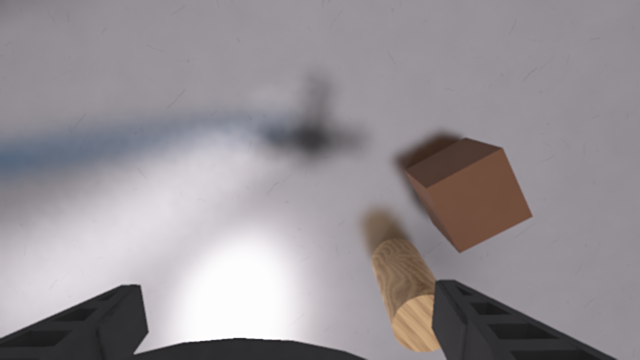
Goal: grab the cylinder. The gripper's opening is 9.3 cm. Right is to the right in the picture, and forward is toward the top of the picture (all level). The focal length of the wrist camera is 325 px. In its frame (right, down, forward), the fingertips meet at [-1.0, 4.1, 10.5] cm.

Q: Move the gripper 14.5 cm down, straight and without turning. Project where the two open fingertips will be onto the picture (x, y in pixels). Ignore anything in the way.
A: [244, 186] and [366, 184]

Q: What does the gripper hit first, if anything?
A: Nothing

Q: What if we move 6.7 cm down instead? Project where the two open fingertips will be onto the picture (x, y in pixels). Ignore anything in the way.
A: [211, 227] and [389, 224]

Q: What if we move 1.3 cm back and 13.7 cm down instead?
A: [242, 206] and [367, 204]

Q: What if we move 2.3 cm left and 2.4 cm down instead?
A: [120, 270] and [355, 266]

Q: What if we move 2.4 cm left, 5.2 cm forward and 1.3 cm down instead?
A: [68, 142] and [358, 138]

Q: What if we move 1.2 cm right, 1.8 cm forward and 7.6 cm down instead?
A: [236, 188] and [409, 186]

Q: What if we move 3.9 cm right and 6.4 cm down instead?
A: [285, 229] and [465, 226]

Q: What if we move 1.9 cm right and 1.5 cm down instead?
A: [217, 282] and [468, 278]
